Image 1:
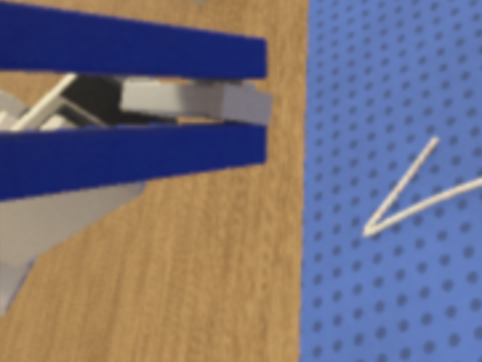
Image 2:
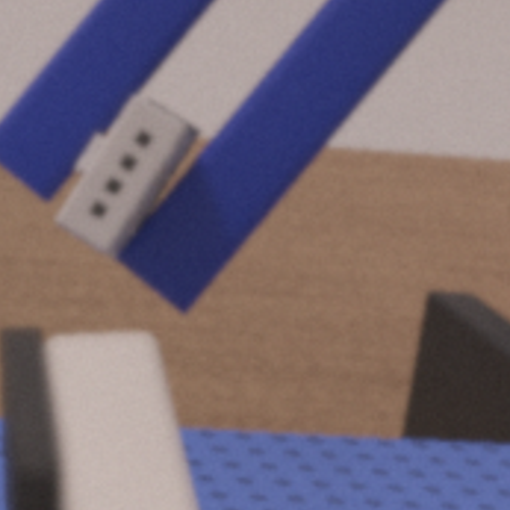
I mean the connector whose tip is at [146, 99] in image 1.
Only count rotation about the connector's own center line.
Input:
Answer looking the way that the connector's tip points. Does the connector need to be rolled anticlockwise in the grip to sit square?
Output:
yes
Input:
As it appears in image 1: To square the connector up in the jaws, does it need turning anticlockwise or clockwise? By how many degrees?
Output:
7° anticlockwise
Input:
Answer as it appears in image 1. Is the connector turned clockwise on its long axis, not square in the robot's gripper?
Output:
yes
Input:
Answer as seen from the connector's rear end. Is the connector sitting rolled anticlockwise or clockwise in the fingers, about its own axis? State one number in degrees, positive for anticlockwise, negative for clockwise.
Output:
-7
